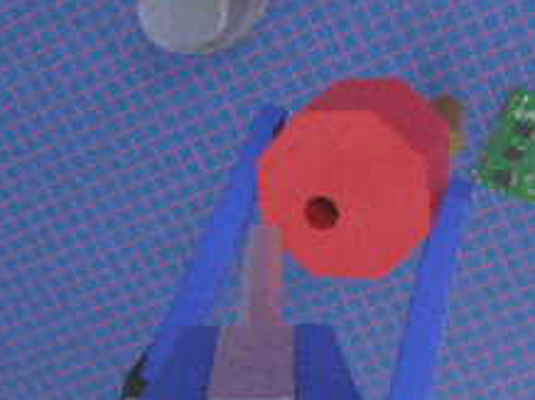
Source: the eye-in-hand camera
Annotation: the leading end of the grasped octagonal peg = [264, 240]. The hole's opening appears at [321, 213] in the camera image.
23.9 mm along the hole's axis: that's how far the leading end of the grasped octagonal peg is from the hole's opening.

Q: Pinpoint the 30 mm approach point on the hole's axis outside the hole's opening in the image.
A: [281, 264]
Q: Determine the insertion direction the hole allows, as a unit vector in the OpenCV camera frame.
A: [0.31, -0.21, 0.93]
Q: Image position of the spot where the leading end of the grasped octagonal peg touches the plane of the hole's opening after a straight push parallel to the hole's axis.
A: [297, 202]
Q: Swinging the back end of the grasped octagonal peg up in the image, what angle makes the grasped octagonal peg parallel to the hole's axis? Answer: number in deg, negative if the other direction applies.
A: -4
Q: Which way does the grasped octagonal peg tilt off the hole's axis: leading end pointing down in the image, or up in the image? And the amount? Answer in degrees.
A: 4° down
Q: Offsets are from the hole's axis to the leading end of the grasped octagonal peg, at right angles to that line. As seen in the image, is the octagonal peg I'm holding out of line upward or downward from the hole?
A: upward
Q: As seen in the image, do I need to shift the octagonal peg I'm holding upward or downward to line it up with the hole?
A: downward
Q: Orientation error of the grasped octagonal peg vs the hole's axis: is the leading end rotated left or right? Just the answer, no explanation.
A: left
